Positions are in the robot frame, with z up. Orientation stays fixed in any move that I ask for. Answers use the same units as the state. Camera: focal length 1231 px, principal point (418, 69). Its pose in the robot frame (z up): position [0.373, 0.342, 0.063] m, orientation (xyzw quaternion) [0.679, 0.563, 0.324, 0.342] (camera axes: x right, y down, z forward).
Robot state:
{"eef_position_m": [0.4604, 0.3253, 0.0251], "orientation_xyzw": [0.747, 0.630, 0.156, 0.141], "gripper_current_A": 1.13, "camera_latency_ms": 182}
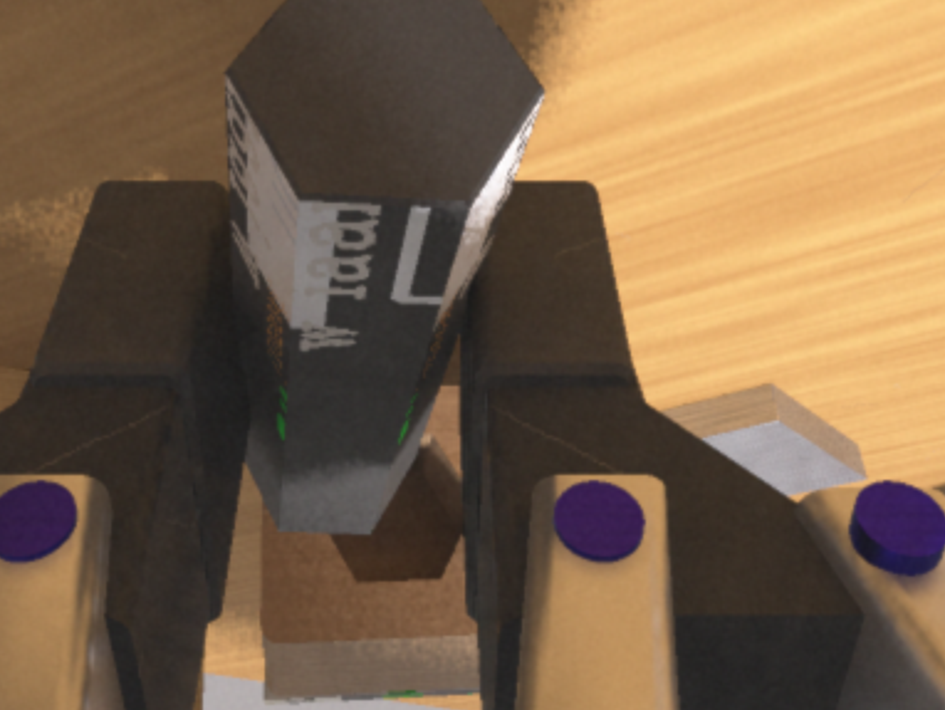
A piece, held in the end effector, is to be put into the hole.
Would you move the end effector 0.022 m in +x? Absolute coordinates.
[0.4824, 0.3253, 0.0251]

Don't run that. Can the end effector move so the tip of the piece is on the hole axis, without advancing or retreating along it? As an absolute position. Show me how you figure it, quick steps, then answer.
Now at [0.4604, 0.3253, 0.0251]
Move by [0.0021, 0.0086, -0.0032]
x: 0.4604 + 0.0021 = 0.4625
y: 0.3253 + 0.0086 = 0.3339
z: 0.0251 - 0.0032 = 0.0219
Answer: [0.4625, 0.3339, 0.0219]

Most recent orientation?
[0.747, 0.630, 0.156, 0.141]
